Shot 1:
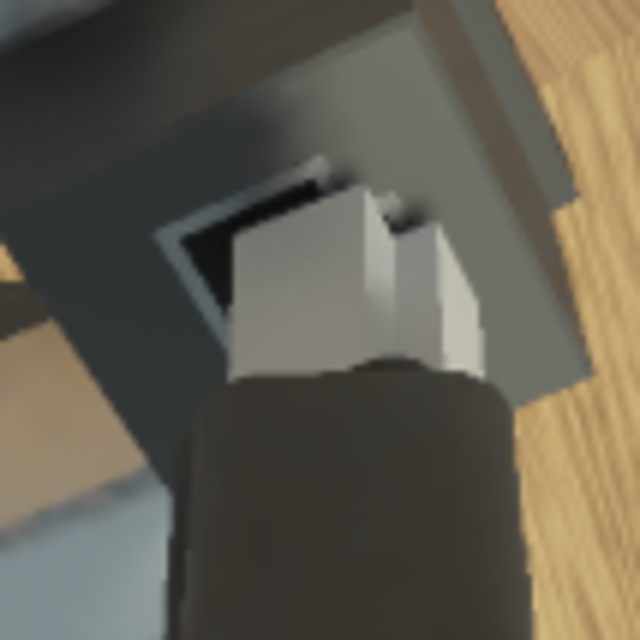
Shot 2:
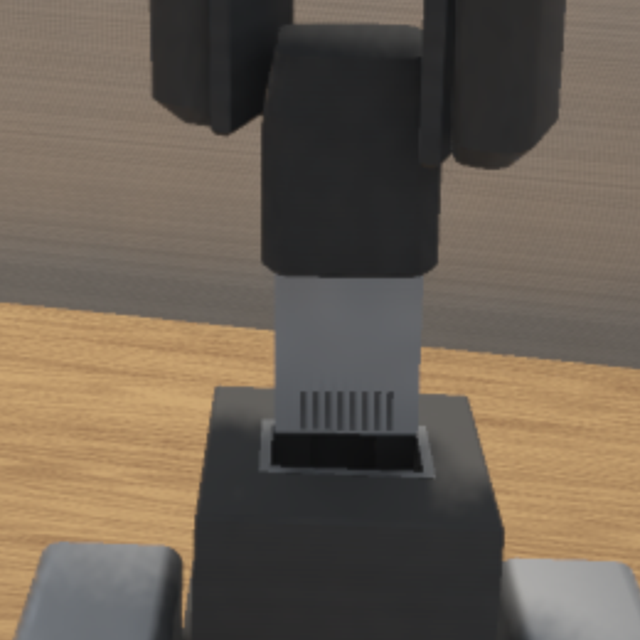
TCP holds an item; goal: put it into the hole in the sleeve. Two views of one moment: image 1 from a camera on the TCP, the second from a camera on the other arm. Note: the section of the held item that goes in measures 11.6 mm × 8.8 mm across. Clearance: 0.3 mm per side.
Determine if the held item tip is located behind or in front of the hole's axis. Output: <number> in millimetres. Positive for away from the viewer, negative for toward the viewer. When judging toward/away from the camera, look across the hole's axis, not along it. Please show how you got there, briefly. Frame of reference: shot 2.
Shot 2: tip at [344, 413], hole at [345, 448]
Shot 1: tip at [350, 301], hole at [300, 302]
Let g be the gap along the axis, d the offset away from shot 2's camera, and s the offset to the right in shot 2
s ≈ -0.2 mm
In shot 2 it looks 2.7 mm out along the axis: 0.89 g + 0.46 d = 2.7
In shot 1 it looks 2.4 mm across the axis (right is positive): 0.96 d + 0.27 s = 2.4
Solving: g = 1.7 mm, d = 2.6 mm
So: +2.6
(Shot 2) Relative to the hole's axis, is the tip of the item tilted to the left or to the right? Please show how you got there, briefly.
Tip at [344, 413]
30 mm back along its center line: [351, 66]
If it were straight, that would be at [364, 60]
The difference has a component of 12.2 px to the left
At about 12.88 px/mm, that's 12.2 / 12.88 = 0.9 mm
Its rear end leans asin(0.9 / 30) = 2° that way, so its tip points to the right
So: right
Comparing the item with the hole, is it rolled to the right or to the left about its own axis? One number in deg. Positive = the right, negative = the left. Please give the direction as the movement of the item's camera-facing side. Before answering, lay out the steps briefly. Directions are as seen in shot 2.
Across its tip, its midline runs from [275, 413] to [414, 414]
Matched to the hole, that would run from [275, 413] to [414, 414]
So it's rolled about 0°
So: 0
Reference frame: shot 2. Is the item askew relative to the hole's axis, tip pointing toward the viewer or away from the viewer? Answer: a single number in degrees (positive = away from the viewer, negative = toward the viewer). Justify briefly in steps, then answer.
If it were straight, the item would be seen about 64° from end-on
It's seen about 59° from end-on
Its rear end leans 64 - 59 = 5° toward the viewer, so its tip points away from the viewer
So: +5
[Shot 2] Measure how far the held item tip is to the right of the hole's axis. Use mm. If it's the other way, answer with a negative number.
-0.2
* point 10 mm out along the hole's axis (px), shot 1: [317, 428]
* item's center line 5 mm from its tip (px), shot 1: [351, 363]
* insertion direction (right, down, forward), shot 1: [-0.07, -0.70, 0.71]
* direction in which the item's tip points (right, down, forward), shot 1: [0.01, -0.70, 0.72]
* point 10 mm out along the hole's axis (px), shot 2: [352, 333]
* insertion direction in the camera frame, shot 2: [-0.05, 0.98, 0.20]
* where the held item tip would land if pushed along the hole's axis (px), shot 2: [343, 433]
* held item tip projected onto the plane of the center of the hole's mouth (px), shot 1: [347, 280]
